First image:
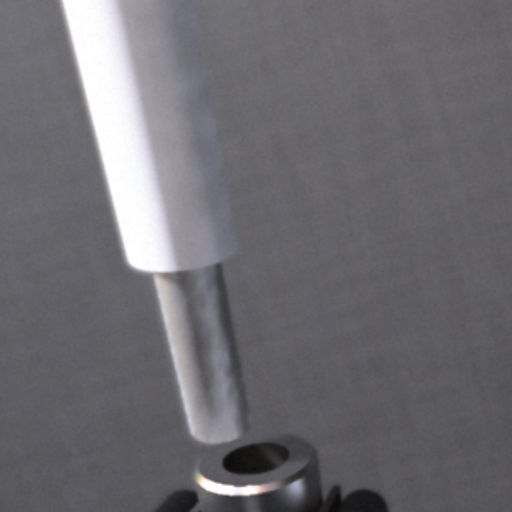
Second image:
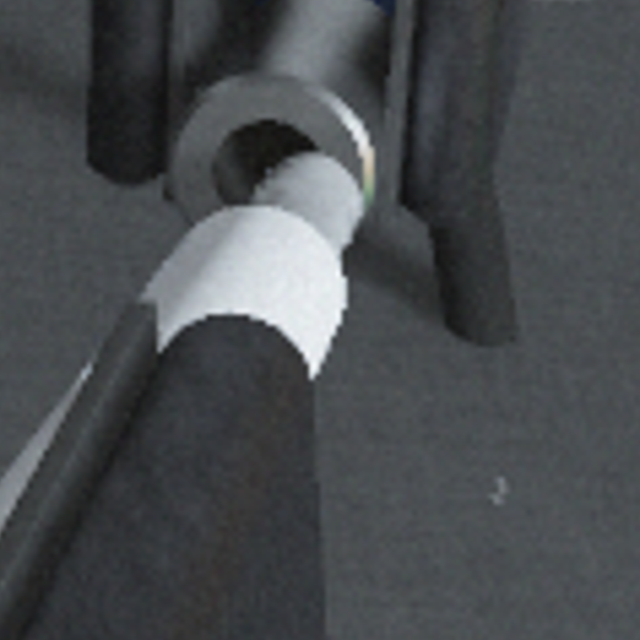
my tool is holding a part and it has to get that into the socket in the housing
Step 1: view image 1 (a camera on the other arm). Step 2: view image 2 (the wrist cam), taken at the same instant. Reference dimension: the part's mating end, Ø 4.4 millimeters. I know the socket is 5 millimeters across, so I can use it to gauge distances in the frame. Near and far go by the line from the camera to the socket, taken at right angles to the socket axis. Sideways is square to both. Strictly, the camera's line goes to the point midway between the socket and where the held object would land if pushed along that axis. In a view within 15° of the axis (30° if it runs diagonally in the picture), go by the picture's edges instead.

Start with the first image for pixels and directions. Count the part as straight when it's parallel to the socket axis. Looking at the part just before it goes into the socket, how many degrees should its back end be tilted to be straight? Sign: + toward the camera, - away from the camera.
-5°
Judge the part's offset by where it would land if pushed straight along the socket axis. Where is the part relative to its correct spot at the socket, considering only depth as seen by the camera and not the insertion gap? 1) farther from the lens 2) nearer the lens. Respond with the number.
1
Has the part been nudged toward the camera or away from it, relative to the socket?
Away from it
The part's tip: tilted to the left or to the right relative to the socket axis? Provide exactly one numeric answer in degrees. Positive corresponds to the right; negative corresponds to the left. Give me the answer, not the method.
1
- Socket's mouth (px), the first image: [256, 458]
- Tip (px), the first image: [221, 428]
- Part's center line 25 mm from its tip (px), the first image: [147, 80]
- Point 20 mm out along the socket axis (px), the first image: [213, 196]
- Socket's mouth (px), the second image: [269, 174]
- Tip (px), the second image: [310, 202]
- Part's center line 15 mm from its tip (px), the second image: [251, 298]
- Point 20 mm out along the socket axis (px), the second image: [180, 346]
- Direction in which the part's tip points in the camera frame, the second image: [-0.02, -0.21, 0.98]
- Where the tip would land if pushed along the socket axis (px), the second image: [319, 183]
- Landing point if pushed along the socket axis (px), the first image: [227, 457]
